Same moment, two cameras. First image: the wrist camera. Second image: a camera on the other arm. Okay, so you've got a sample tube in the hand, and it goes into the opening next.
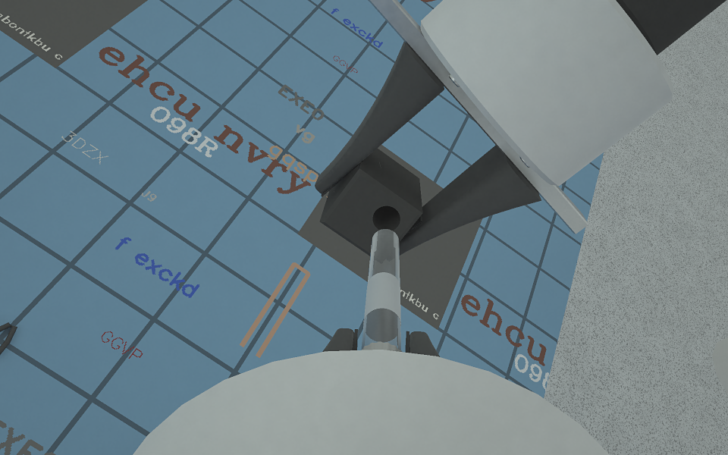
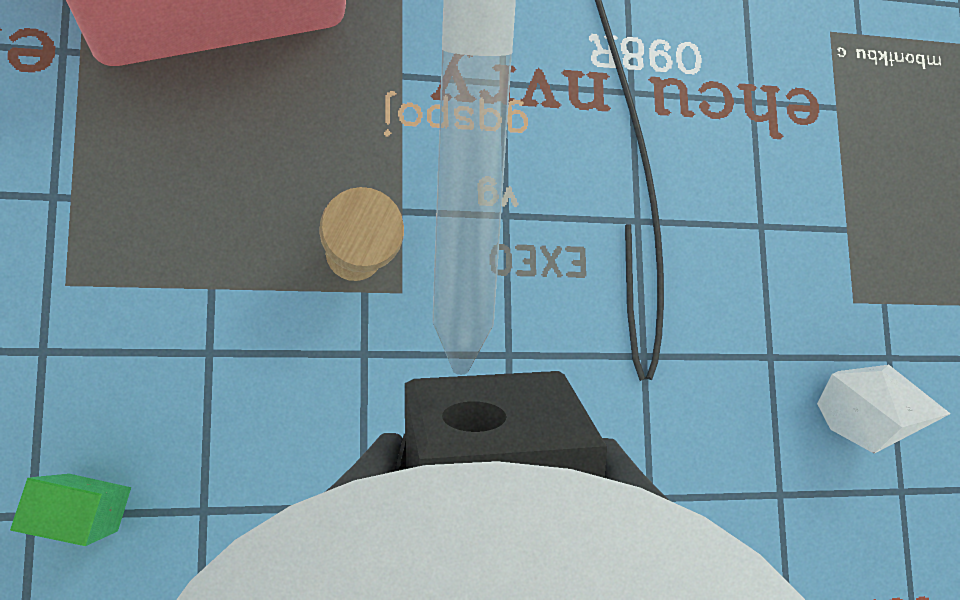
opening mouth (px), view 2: [474, 416]
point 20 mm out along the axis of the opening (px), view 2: [476, 285]
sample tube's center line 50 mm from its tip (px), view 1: [383, 295]
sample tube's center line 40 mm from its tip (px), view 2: [475, 89]
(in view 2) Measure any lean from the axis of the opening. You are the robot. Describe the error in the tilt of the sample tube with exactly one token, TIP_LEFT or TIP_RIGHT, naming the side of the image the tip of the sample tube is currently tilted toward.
TIP_LEFT
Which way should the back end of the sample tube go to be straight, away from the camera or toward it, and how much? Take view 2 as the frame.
Away from the camera, 2.5 degrees.
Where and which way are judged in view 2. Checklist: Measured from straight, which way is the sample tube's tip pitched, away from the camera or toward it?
The tip is pitched 2.5° away from the camera.
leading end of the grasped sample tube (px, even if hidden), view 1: [385, 234]
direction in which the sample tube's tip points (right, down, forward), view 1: [0.04, -0.31, 0.95]
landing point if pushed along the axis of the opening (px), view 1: [386, 227]
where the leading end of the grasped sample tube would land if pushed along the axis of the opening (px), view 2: [460, 408]
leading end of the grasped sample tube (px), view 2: [460, 371]
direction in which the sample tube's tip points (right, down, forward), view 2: [-0.05, 0.92, 0.39]
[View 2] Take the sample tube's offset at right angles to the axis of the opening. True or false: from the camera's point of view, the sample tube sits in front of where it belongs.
False
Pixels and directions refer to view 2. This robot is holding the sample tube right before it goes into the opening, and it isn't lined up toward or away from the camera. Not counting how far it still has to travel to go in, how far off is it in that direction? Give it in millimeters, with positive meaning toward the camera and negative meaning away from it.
-2.2 mm
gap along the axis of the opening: 6.0 mm
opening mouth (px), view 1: [386, 219]
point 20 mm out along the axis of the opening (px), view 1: [385, 241]
